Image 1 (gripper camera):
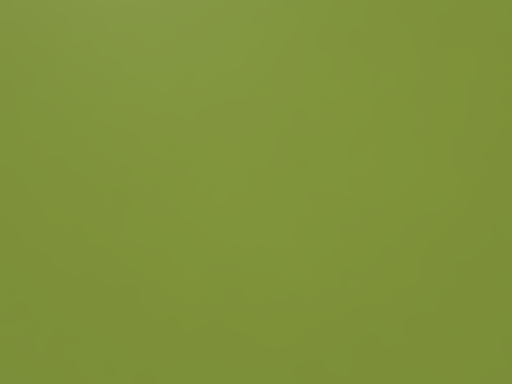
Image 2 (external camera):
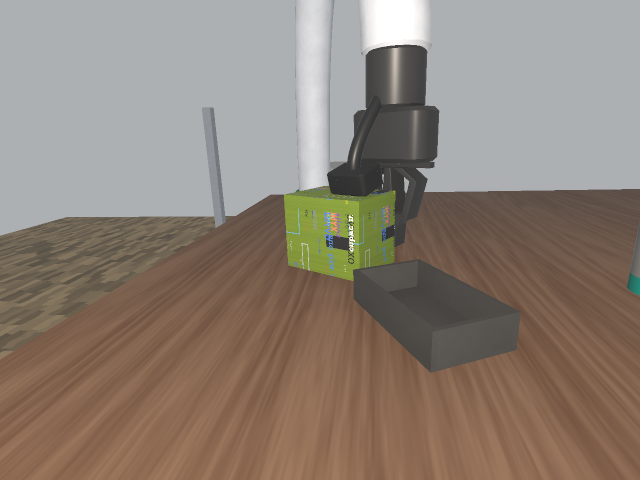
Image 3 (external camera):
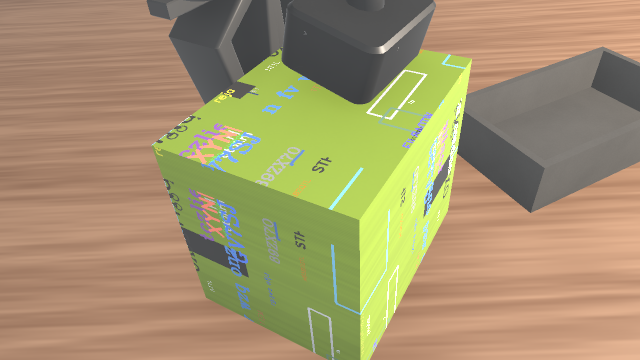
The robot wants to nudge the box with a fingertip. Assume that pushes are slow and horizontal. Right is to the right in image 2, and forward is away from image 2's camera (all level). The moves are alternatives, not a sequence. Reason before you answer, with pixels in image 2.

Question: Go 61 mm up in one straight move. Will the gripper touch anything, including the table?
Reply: Path of the gripper's tip: [392, 243] to [393, 193]
Height above the table: 14 mm to 75 mm
Nothing is in the way.
Answer: No

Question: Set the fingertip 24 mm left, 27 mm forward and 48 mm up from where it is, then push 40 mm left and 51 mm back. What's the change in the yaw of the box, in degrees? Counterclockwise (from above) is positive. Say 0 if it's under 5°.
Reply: Center of mass: [340, 229]
Path: [370, 200] to [339, 210]
The line of the push goes through the center of mass.
That leaves almost no lever to turn it.
Answer: 0

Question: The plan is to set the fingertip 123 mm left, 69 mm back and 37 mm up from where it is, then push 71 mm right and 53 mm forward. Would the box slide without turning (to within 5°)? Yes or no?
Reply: Center of mass: [340, 229]
Path: [283, 232] to [350, 218]
Looking along the push, its line passes 1 mm right of the center of mass.
That leaves almost no lever to turn it.
Answer: Yes

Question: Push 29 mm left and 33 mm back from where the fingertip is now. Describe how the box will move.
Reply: Center of mass: [340, 229]
Path: [392, 243] to [372, 253]
Looking along the push, its line passes 32 mm left of the center of mass.
Pushing on the left turns it clockwise.
Answer: It slides, and turns clockwise by about 15° (seen from above).

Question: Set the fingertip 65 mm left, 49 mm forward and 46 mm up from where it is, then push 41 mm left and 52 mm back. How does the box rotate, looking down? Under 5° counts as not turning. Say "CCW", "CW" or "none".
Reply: Center of mass: [340, 229]
Path: [335, 201] to [302, 210]
Looking along the push, its line passes 46 mm right of the center of mass.
Pushing on the right turns it counterclockwise.
Answer: CCW
